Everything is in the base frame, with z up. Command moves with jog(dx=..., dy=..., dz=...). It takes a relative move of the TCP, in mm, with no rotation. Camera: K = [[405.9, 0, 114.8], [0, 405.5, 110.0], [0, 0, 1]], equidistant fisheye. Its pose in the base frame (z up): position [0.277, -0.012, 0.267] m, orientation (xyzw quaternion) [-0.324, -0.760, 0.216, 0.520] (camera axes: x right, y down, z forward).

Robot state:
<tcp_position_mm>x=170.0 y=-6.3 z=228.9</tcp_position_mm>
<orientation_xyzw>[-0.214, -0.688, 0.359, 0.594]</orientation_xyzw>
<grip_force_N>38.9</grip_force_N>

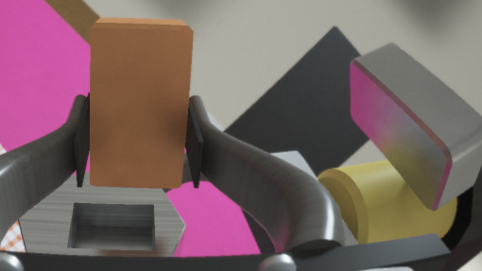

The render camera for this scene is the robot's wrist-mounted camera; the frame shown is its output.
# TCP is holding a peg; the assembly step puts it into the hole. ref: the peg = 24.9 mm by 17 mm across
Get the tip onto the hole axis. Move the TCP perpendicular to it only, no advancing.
jog(dx=3.1, dy=-4.3, dz=-4.6)
